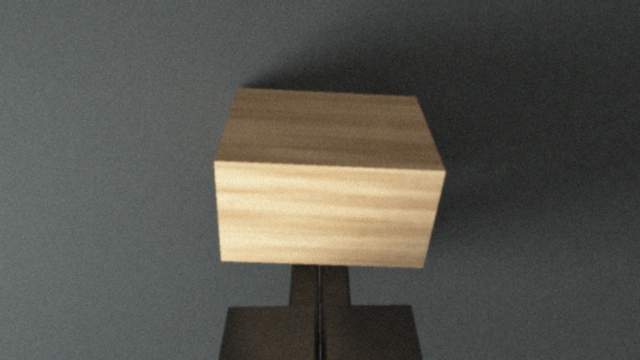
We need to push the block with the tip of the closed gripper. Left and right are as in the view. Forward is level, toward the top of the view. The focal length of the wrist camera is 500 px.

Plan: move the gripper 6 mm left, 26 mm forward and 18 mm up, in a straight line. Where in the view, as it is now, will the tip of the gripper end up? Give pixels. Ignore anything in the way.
[286, 234]

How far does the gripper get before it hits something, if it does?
About 15 mm
